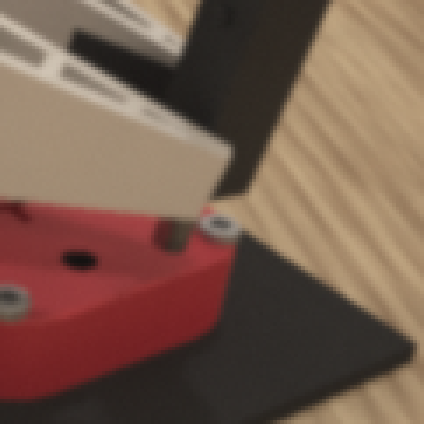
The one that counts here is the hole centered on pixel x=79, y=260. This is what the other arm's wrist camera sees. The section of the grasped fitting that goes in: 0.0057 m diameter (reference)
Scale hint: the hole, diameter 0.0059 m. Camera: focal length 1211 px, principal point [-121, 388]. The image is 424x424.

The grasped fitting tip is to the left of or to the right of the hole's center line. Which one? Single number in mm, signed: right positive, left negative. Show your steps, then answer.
Tip at [168, 243], hole at [79, 260]
Gap along the axis ≈ 5.0 mm
Pushed straight in, it lands at [162, 271]
Its miss has a component of 83.8 px right
Scale that way ≈ 6.61 px/mm
Offset = 83.8 / 6.61 = 12.7 mm
Answer: 12.7

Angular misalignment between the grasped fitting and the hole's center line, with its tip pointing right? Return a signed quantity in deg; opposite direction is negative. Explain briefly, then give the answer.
Tip at [168, 243]
30 mm back along its center line: [240, 61]
If it were straight, that would be at [207, 54]
The difference has a component of 34.5 px right
At about 7.64 px/mm, that's 34.5 / 7.64 = 4.5 mm
Its back end leans asin(4.5 / 30) = 9° that way, so its tip points left
Answer: -9

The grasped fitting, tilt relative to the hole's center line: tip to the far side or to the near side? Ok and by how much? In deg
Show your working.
If it were straight, the grasped fitting would be seen about 59° from end-on
It's seen about 59° from end-on
Its back end leans 59 - 59 = 0°
Answer: 0°
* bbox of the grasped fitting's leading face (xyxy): [149, 232, 186, 254]
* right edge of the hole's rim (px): [98, 263]
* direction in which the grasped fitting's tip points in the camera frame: [-0.17, 0.73, 0.66]
